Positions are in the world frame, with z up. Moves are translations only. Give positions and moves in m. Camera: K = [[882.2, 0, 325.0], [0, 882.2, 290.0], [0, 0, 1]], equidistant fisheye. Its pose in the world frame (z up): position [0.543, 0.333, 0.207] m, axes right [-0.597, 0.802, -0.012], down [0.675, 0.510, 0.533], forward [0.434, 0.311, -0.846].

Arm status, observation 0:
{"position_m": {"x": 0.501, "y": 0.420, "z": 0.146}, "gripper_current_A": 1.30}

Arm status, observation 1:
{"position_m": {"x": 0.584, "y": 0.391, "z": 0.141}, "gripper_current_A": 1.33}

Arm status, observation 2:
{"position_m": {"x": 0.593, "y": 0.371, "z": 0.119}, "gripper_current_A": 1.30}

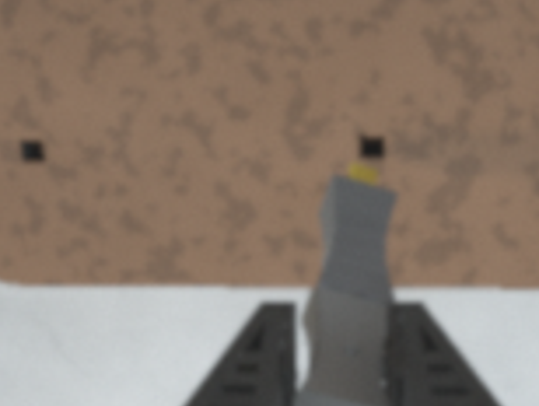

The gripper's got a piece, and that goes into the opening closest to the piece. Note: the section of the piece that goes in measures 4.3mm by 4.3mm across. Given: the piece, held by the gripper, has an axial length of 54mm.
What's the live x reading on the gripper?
0.593 m

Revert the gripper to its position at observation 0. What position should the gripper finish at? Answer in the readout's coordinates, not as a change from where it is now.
{"x": 0.501, "y": 0.420, "z": 0.146}
